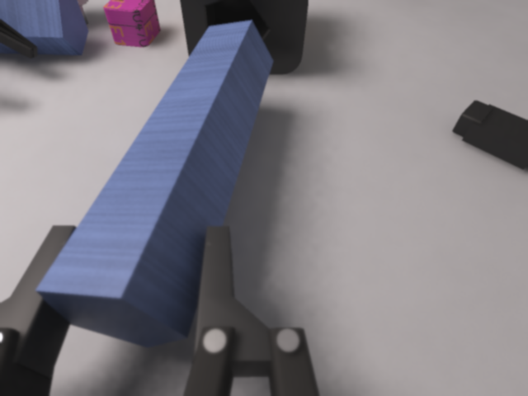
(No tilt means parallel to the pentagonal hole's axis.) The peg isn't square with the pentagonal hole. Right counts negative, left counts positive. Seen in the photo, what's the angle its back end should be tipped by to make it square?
-10°
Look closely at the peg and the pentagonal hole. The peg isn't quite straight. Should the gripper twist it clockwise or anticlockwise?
anticlockwise
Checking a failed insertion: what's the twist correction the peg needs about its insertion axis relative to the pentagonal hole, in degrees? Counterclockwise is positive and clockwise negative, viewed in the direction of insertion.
5°
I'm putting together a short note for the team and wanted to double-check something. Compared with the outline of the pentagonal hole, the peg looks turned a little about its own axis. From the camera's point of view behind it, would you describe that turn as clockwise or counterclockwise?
Clockwise
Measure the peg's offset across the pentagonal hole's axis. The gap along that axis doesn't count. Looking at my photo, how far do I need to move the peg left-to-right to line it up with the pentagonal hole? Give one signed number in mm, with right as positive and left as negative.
-2.7 mm
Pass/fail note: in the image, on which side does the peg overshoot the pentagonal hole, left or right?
Right
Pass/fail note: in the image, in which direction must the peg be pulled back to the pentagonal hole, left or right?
Left
